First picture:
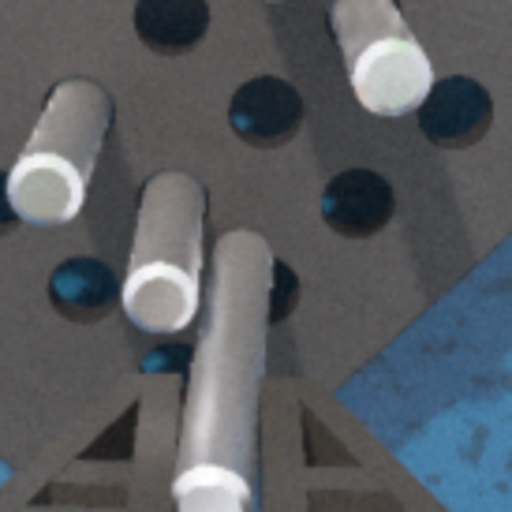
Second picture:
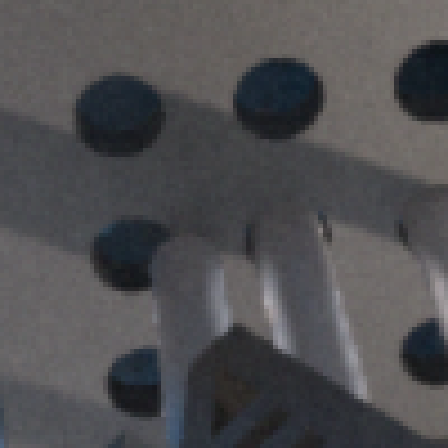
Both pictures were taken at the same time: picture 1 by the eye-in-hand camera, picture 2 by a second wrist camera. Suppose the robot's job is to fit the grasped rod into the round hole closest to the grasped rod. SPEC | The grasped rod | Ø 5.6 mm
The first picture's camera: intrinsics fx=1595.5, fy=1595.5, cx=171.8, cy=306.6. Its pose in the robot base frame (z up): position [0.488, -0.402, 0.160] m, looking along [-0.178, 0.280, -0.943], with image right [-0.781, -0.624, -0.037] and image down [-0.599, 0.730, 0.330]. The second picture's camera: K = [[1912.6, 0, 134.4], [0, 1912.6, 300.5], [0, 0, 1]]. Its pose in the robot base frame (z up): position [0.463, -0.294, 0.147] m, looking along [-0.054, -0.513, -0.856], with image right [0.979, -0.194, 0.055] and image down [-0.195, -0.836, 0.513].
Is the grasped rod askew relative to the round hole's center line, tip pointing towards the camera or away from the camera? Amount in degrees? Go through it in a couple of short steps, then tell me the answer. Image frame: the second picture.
If it were straight, the grasped rod would be seen about 30° from end-on
It's seen about 25° from end-on
Its tail end leans 30 - 25 = 5° towards the camera, so its tip points away from the camera
Answer: away, 5°
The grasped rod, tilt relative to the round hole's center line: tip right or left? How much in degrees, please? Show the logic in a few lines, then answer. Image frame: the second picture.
Tip at [185, 263]
10 mm back along its center line: [193, 321]
If it were straight, that would be at [196, 331]
The difference has a component of 1.5 px left
At about 13.68 px/mm, that's 1.5 / 13.68 = 0.1 mm
Its tail end leans asin(0.1 / 10) = 1° that way, so its tip points right
Answer: right, 1°
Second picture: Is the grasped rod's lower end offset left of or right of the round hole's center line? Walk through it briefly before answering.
Tip at [185, 263], round hole at [133, 255]
Gap along the axis ≈ 0.3 mm
Pushed straight in, it lands at [185, 261]
Its miss has a component of 50.6 px right
Scale that way ≈ 12.87 px/mm
Offset = 50.6 / 12.87 = 3.9 mm
Answer: right
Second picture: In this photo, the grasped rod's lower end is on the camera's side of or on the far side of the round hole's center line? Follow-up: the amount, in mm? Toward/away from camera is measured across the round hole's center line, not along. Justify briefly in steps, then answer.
The second picture: tip at [185, 263], round hole at [133, 255]
The first picture: tip at [242, 255], round hole at [264, 291]
Let g be the gap along the axis, d the offset away from the second picture's camera, and s the offset to the right in the second picture
s ≈ 3.9 mm
In the second picture it looks 1.1 mm out along the axis: 0.5 g + 0.87 d - 0.02 s = 1.1
In the first picture it looks -3.4 mm out along the axis: 0.32 g - 0.65 d - 0.69 s = -3.4
Solving: g = 0.2 mm, d = 1.2 mm
Answer: far side, 1.2 mm
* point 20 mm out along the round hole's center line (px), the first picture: [268, 369]
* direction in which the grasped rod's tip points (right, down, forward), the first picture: [0.09, -0.39, 0.92]
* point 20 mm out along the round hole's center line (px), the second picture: [149, 399]
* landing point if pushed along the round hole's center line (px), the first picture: [242, 254]
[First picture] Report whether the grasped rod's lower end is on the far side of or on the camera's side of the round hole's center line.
camera's side
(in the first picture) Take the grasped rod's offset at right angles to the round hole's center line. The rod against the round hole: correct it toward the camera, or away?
away
